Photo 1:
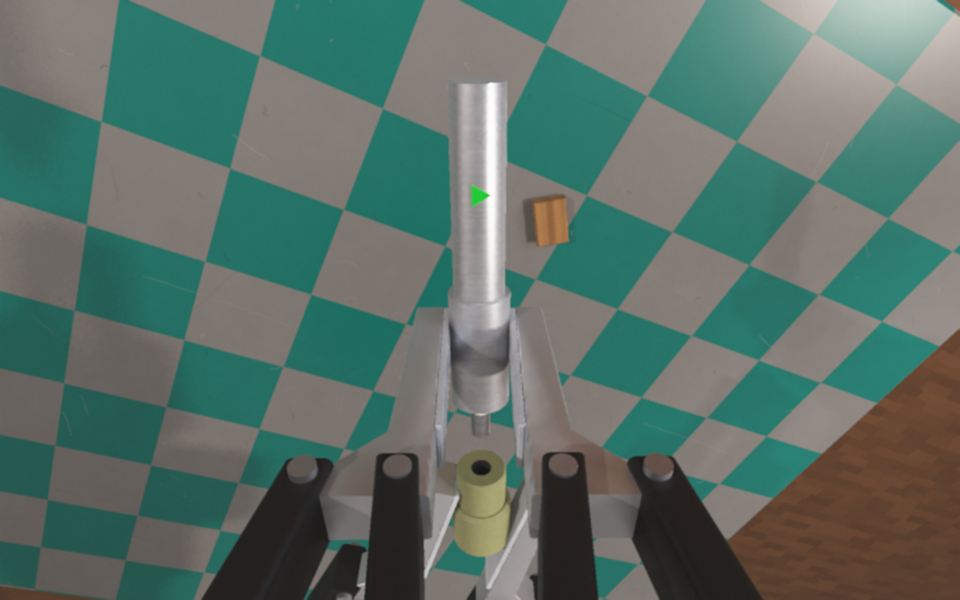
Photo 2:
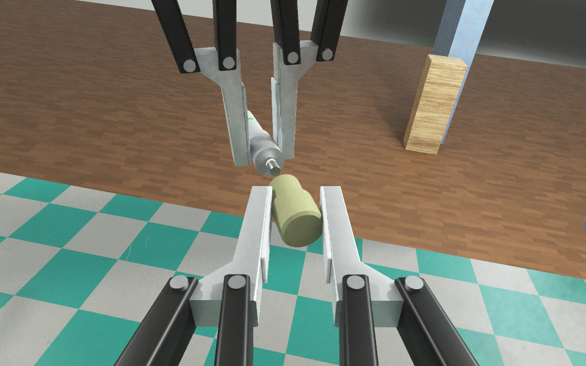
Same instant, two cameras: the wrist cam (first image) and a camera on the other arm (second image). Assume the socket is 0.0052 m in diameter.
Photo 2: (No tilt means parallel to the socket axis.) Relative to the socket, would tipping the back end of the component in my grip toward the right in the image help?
Yes

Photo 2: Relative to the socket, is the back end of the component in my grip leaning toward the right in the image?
No

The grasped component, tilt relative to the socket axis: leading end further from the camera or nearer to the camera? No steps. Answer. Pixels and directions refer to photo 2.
nearer

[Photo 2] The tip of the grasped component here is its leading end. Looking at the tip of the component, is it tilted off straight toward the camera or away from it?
Toward
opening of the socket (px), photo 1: [481, 467]
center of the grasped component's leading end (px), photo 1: [480, 432]
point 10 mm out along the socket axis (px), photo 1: [481, 440]
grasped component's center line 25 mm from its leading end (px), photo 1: [479, 344]
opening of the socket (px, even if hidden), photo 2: [283, 187]
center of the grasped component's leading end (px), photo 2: [275, 171]
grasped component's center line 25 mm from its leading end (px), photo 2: [263, 150]
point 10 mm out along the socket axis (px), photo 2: [277, 174]
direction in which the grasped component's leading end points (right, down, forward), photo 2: [0.28, 0.42, -0.86]
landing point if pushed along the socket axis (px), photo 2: [283, 187]
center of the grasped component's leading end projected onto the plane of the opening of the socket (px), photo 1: [480, 467]
